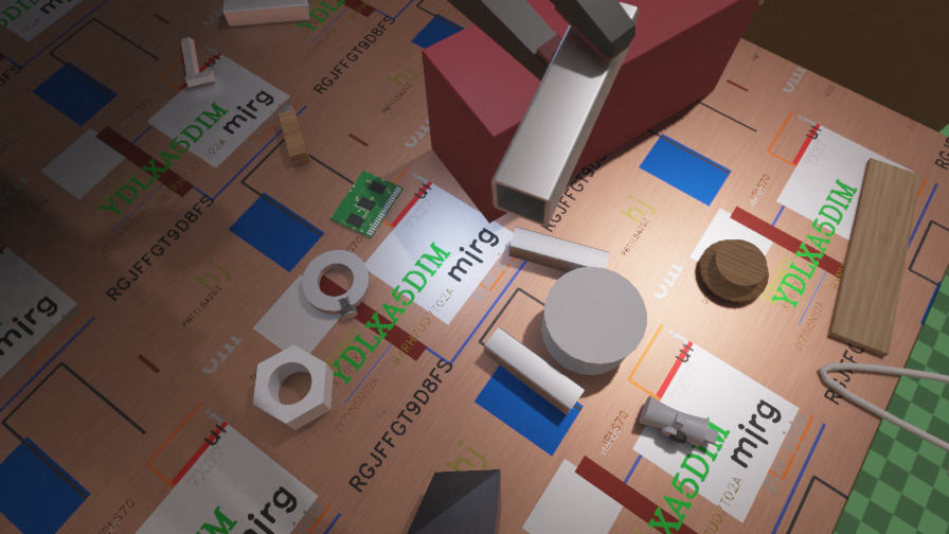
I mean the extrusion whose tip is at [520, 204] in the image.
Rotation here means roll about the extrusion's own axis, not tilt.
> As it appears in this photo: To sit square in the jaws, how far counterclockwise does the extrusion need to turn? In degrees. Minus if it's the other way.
-14
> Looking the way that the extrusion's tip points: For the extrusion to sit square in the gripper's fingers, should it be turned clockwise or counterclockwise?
counterclockwise
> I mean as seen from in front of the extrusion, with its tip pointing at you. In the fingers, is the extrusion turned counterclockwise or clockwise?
counterclockwise
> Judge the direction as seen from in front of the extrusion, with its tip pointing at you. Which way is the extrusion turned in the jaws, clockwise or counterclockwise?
counterclockwise
